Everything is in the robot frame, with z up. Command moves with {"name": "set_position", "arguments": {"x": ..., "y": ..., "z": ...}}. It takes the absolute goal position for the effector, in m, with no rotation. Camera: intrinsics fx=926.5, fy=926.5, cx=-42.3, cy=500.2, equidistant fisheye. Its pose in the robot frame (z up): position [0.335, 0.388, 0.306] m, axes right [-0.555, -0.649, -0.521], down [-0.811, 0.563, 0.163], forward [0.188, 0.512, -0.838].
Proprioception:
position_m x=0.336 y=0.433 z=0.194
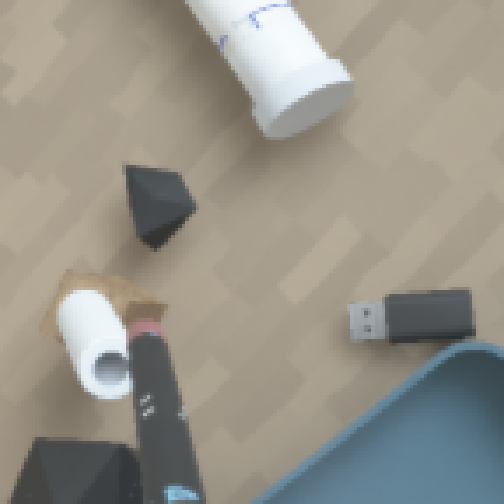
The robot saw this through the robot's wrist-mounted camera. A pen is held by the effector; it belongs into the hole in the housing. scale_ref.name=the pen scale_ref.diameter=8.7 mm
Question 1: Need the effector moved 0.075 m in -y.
{"name": "set_position", "arguments": {"x": 0.336, "y": 0.358, "z": 0.194}}
